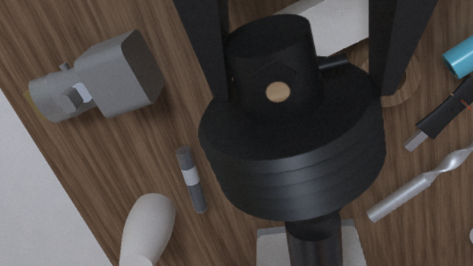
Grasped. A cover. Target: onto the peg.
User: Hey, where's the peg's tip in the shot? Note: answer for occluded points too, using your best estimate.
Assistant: (312, 220)
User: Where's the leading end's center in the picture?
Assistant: (311, 195)
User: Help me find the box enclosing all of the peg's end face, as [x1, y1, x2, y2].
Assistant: [284, 201, 340, 241]
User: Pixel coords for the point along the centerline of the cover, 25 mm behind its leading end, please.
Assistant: (297, 146)
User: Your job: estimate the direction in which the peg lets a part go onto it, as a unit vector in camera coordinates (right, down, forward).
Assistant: [0.12, 0.87, 0.48]
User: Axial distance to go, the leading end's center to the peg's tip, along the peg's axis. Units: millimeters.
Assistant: 14.6 mm
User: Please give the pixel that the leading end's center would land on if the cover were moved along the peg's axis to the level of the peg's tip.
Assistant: (313, 224)
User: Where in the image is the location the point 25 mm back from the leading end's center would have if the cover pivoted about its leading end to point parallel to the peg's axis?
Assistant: (305, 139)
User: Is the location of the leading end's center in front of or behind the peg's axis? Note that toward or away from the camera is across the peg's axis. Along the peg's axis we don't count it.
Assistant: in front
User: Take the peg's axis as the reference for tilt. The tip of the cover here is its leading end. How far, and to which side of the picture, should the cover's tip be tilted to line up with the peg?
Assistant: 7° to the left
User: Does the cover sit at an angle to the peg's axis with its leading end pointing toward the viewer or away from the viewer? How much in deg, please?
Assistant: 7° away
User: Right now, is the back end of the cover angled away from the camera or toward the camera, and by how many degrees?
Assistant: Toward the camera, 7 degrees
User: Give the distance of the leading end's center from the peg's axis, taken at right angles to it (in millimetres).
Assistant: 2.3
